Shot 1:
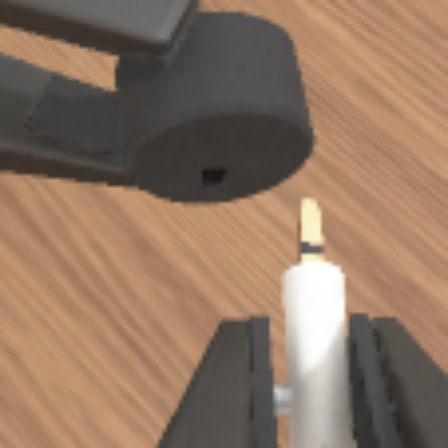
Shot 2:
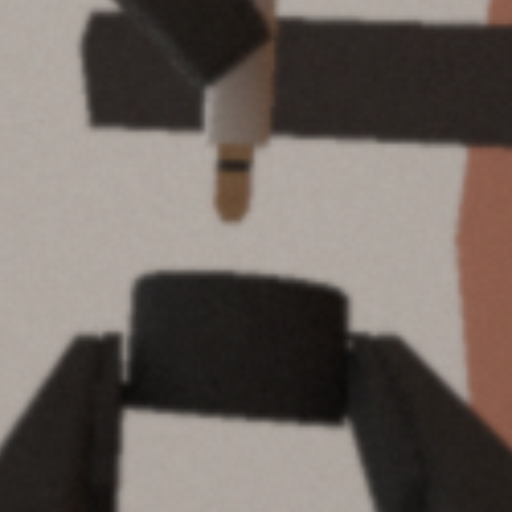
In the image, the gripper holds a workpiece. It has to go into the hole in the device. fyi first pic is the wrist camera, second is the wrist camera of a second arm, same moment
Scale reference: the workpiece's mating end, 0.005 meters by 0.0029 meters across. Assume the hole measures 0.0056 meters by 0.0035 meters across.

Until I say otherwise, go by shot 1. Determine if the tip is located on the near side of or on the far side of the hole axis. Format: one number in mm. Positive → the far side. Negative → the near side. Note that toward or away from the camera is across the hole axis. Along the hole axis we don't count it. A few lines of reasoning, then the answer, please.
Shot 1: tip at (308, 202), hole at (214, 177)
Shot 2: tip at (231, 223), hole at (278, 286)
Let g be the gap along the axis, d the offset away from shot 1's camera, and s the offset to the right in shot 1
s ≈ 12.1 mm
In shot 1 it looks 5.3 mm out along the axis: 0.88 g + 0.48 d - 0.02 s = 5.3
In shot 2 it looks -6.8 mm across the axis (right is positive): 1.0 d - 0.09 s = -6.8
Solving: g = 9.4 mm, d = -5.7 mm
So: -5.7
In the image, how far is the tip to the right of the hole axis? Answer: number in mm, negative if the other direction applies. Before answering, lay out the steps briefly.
Tip at (308, 202), hole at (214, 177)
Gap along the axis ≈ 9.4 mm
Pushed straight in, it lands at (296, 143)
Its miss has a component of 86.1 px right
Scale that way ≈ 7.1 px/mm
Offset = 86.1 / 7.1 = 12.1 mm
So: +12.1
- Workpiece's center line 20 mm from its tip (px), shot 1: (316, 346)
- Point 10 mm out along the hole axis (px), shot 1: (224, 240)
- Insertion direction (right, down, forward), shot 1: [-0.14, -0.82, 0.56]
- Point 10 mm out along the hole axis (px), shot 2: (282, 206)
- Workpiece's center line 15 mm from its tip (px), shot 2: (237, 113)
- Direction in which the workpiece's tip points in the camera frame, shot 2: [-0.07, 0.99, -0.15]
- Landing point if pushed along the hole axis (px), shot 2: (226, 293)
